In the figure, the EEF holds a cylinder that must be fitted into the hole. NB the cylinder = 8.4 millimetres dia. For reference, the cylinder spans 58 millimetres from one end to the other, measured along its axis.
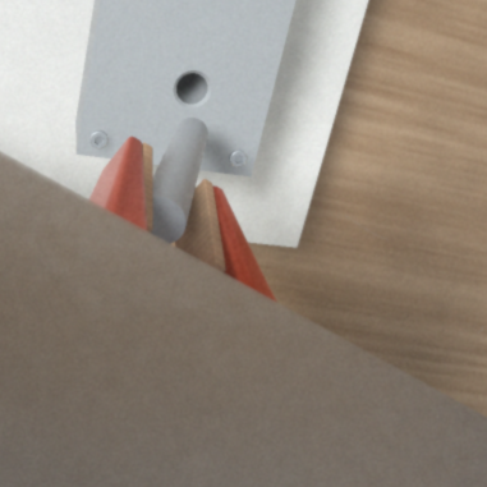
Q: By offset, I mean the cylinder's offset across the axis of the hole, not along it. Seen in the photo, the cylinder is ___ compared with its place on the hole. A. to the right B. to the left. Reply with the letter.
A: B
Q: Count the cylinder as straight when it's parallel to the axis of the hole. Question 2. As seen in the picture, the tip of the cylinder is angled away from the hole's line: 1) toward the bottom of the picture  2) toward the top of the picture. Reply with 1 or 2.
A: 1
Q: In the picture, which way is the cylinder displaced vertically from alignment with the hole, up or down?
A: Down
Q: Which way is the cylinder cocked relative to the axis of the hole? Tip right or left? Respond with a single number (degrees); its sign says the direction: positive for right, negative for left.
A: 16
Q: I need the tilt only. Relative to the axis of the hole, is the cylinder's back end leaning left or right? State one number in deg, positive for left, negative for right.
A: 16
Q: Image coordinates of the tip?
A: (192, 133)
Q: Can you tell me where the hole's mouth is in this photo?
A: (192, 89)
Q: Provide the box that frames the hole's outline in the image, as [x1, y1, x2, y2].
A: [176, 73, 208, 105]
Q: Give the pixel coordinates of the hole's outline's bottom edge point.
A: (192, 105)
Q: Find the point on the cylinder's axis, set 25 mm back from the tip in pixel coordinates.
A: (181, 161)
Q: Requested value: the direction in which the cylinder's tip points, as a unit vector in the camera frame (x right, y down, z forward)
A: [0.16, -0.24, 0.96]
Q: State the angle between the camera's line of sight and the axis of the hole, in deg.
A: 18
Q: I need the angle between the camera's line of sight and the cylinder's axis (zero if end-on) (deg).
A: 15
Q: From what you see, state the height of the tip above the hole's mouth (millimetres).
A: 14.1
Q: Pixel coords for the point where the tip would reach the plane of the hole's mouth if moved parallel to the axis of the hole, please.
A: (182, 117)
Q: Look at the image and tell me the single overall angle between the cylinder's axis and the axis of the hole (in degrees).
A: 17
